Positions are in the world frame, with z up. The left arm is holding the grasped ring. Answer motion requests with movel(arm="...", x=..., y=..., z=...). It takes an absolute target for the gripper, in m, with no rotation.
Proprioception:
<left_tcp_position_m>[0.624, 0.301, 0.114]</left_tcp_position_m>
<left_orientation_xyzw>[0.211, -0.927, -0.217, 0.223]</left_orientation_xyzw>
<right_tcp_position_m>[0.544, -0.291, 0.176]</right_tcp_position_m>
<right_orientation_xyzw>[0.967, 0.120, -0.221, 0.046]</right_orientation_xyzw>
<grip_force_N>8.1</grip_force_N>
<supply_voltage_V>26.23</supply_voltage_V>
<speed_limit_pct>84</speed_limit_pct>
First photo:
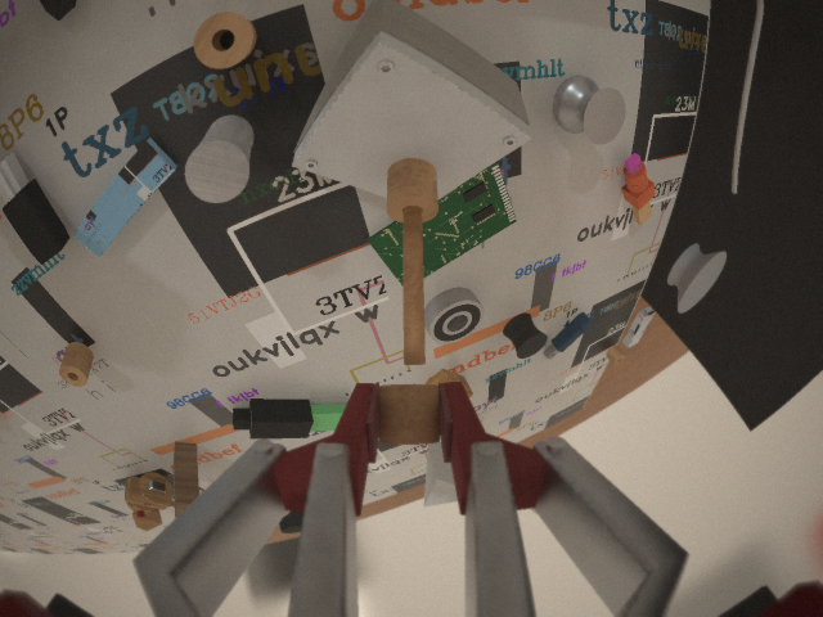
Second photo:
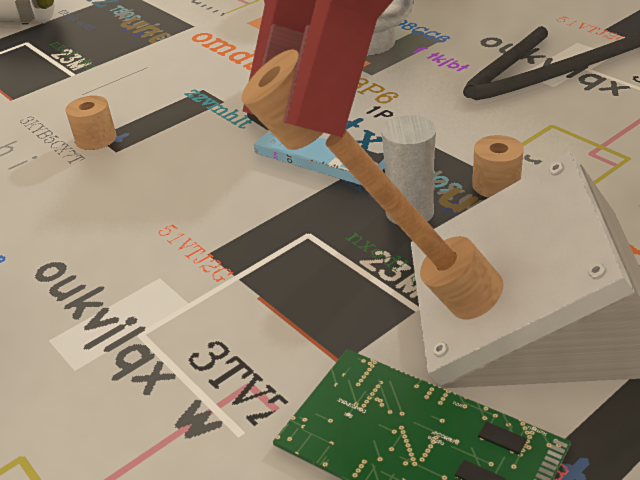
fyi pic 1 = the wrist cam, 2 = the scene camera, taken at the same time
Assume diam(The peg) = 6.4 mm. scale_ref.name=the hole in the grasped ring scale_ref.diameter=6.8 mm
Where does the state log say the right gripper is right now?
[0.544, -0.291, 0.176]

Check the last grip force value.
8.1 N

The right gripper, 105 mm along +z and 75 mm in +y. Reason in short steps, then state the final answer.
Now at [0.544, -0.291, 0.176]
Move by [0.000, 0.075, 0.105]
x: 0.544 + 0.000 = 0.544
y: -0.291 + 0.075 = -0.216
z: 0.176 + 0.105 = 0.281
=> movel(arm="right", x=0.544, y=-0.216, z=0.281)
